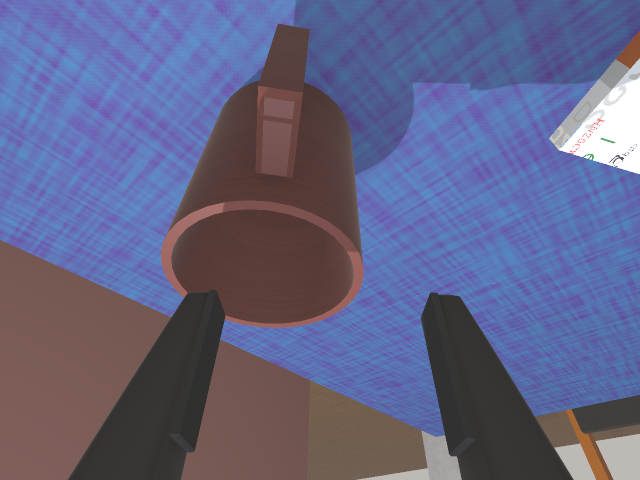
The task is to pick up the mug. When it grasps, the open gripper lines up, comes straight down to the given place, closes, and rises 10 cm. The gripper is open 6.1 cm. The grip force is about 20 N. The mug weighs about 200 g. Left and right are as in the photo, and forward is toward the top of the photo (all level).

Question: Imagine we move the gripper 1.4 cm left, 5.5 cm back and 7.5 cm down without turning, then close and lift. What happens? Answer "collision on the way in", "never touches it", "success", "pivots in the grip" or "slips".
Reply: slips

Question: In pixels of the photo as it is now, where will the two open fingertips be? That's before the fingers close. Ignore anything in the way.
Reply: (243, 244) and (353, 245)
